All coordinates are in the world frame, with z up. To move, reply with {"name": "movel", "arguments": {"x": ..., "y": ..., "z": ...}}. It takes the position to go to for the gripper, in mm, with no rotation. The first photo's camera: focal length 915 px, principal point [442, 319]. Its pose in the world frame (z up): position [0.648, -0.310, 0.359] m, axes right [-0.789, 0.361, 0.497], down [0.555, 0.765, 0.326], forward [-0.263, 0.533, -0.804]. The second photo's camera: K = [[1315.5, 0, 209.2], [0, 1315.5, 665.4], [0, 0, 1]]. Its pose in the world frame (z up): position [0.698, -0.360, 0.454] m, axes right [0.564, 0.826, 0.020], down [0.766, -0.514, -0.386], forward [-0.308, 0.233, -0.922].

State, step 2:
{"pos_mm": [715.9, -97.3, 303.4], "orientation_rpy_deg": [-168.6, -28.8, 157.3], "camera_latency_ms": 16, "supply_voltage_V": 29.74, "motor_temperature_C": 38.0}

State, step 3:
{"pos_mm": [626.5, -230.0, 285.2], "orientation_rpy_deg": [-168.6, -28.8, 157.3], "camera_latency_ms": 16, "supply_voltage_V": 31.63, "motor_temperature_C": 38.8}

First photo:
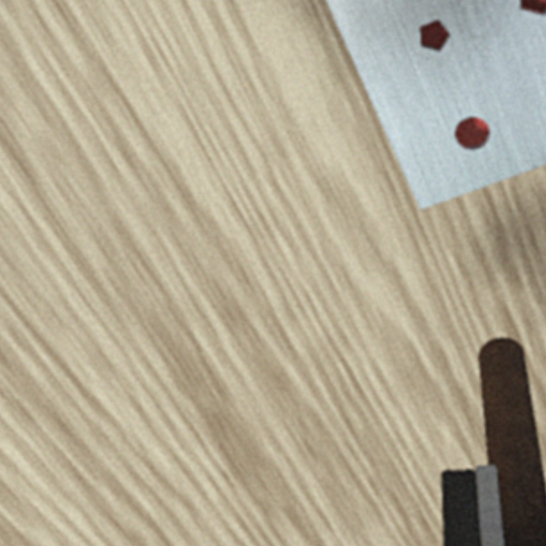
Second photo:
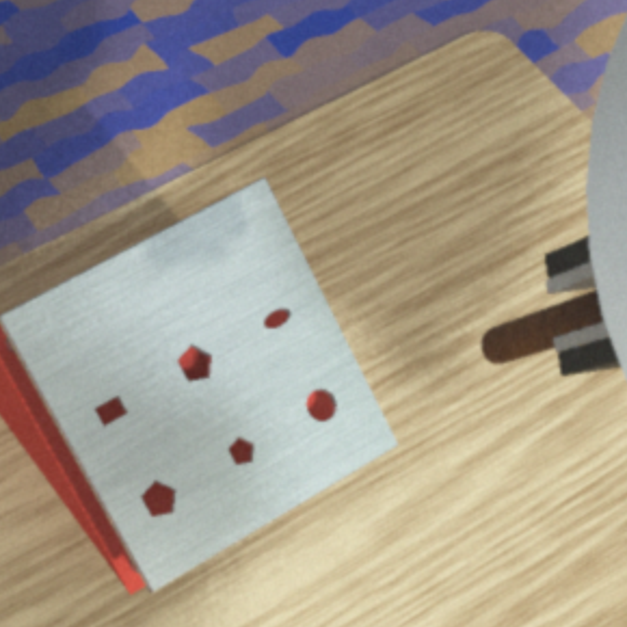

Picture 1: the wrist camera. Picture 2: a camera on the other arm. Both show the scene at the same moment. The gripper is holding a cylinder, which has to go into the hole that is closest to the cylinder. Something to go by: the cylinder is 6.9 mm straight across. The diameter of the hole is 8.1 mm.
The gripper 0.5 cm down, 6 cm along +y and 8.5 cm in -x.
{"name": "movel", "arguments": {"x": 541.5, "y": -170.0, "z": 280.2}}

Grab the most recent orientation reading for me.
[-168.6, -28.8, 157.3]

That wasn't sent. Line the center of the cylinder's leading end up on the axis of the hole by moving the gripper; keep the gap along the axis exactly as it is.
{"name": "movel", "arguments": {"x": 626.9, "y": -228.1, "z": 284.9}}

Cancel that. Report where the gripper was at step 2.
[715.9, -97.3, 303.4]

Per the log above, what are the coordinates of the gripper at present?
[626.5, -230.0, 285.2]
